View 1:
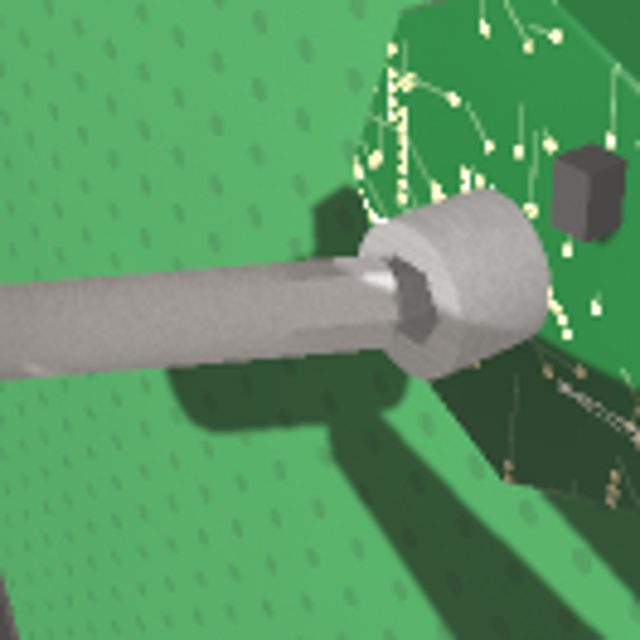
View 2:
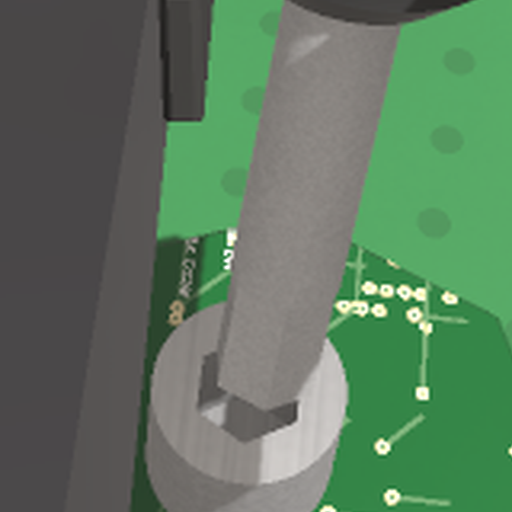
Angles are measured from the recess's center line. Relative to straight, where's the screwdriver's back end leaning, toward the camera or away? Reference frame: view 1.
It's leaning away from the camera.
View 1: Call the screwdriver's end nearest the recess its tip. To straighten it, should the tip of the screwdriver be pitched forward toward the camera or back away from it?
The tip should be pitched back away from the camera.
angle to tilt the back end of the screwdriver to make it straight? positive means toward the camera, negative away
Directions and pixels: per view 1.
+15°
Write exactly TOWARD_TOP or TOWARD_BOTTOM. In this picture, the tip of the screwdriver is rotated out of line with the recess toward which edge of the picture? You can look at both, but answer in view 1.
TOWARD_BOTTOM
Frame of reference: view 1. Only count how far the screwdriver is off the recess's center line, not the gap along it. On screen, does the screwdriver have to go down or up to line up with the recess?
Down
